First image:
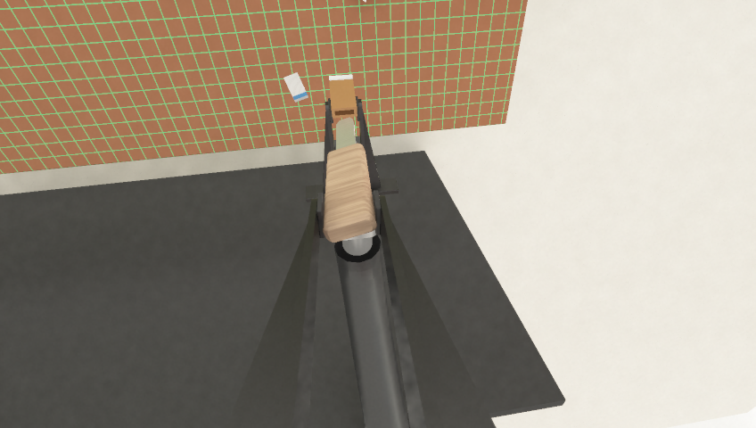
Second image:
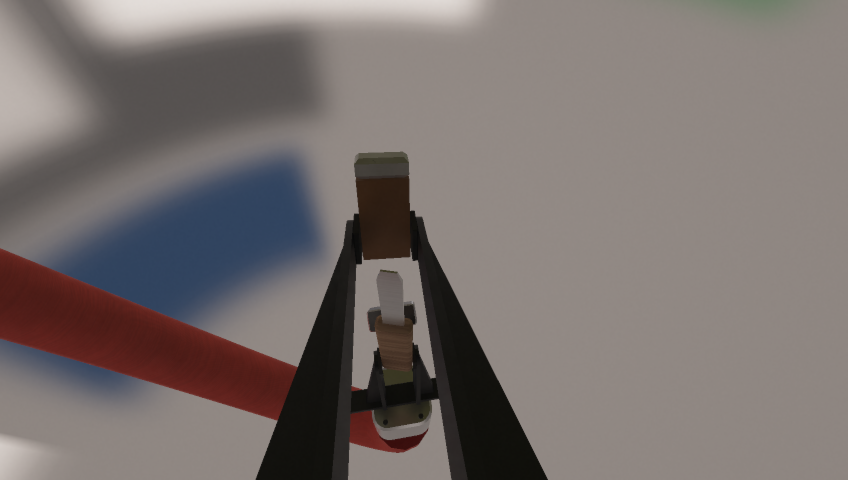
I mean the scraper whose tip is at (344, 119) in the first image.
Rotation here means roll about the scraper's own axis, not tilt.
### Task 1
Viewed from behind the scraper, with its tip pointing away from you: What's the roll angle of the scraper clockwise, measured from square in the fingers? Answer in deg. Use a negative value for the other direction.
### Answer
-17

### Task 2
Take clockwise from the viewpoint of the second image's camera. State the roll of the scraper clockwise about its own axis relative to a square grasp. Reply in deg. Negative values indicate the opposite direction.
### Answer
+17
